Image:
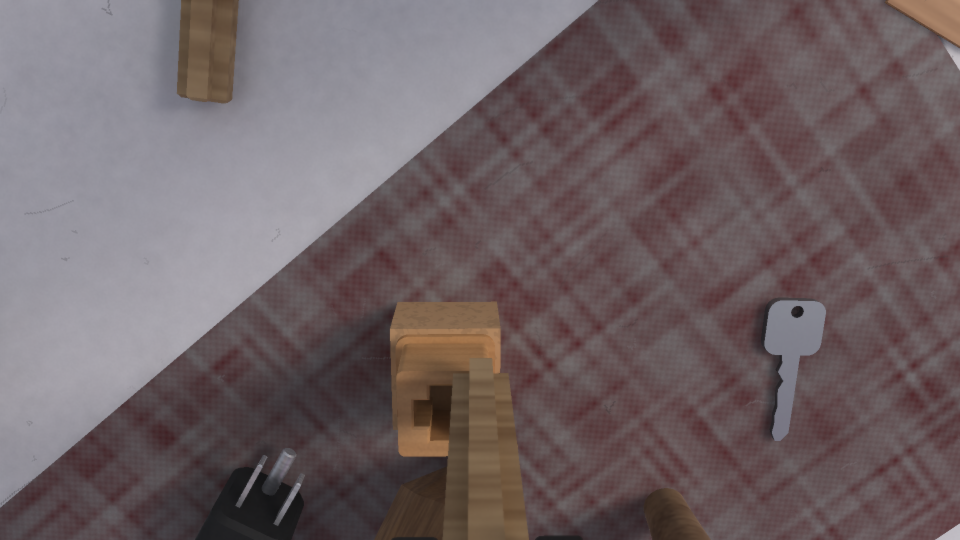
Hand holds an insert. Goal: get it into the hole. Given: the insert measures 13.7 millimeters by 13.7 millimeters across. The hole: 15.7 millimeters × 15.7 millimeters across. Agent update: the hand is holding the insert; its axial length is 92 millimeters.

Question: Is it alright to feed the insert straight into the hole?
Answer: No. Shift the insert 9 mm left and 11 mm farther from the camera. Then guide it straight in.
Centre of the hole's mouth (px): (443, 414)
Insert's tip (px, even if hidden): (480, 382)
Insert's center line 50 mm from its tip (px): (483, 484)
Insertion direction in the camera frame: [-0.02, -0.26, 0.97]
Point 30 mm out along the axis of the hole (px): (440, 473)
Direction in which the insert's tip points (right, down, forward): [-0.01, -0.24, 0.97]
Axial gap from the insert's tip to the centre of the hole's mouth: 4 mm
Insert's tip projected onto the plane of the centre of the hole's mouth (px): (480, 375)
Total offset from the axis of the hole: 14 mm
